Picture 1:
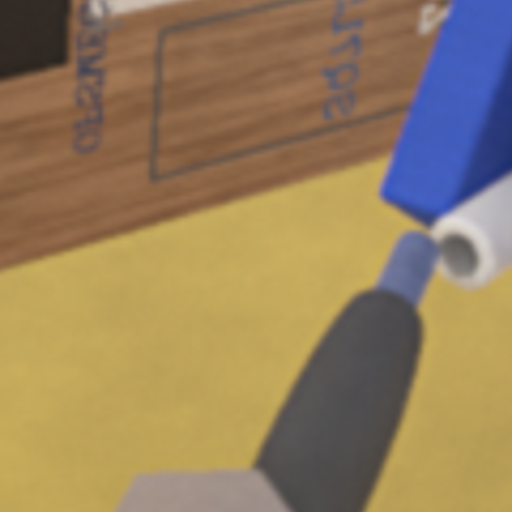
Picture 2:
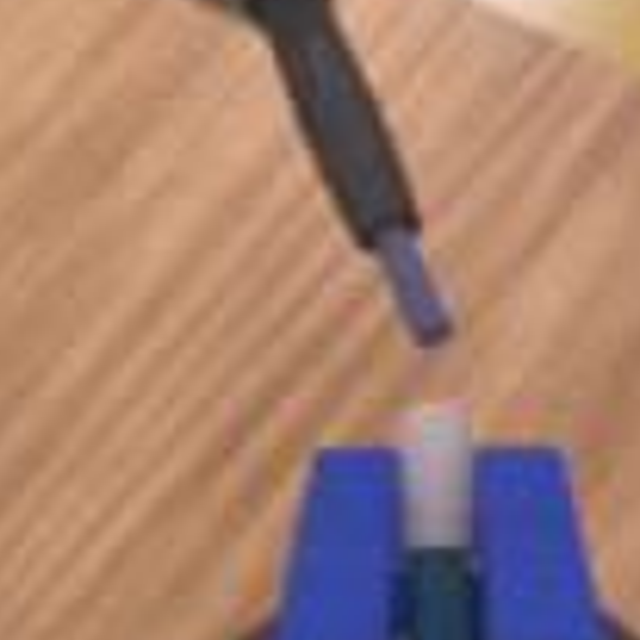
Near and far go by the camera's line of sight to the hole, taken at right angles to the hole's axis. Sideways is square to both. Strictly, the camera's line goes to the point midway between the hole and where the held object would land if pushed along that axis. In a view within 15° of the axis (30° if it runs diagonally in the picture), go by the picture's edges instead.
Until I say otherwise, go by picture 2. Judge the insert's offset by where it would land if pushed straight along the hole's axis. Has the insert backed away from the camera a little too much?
No
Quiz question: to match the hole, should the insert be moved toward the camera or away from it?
Away from it
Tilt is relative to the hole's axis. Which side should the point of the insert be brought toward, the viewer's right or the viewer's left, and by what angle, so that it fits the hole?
The viewer's left, 21°
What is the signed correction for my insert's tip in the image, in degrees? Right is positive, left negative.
-21°
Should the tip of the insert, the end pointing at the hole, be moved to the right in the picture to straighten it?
No
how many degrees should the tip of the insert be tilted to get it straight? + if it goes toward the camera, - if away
-4°
